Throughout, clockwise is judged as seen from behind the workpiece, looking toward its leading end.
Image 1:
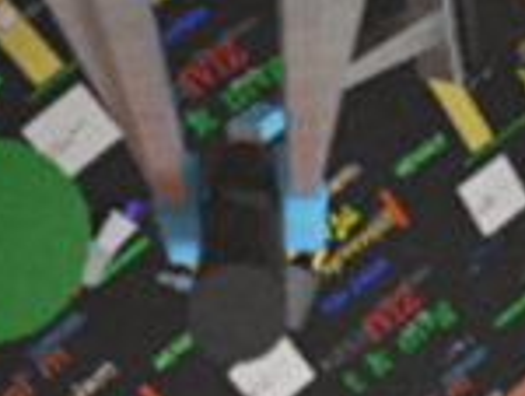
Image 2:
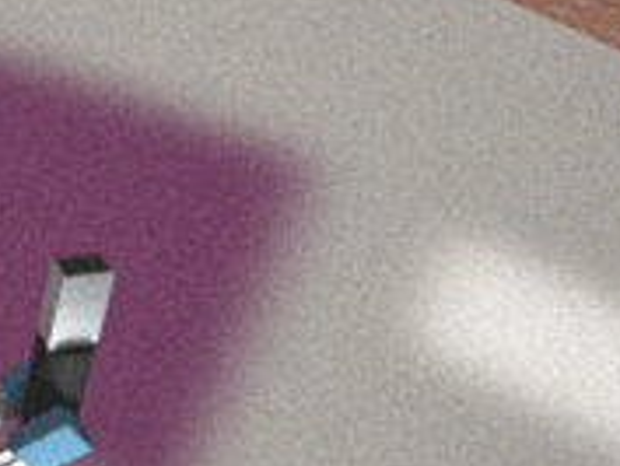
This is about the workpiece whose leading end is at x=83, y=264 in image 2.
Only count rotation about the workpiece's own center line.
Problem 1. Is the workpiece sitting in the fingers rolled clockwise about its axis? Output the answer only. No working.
yes
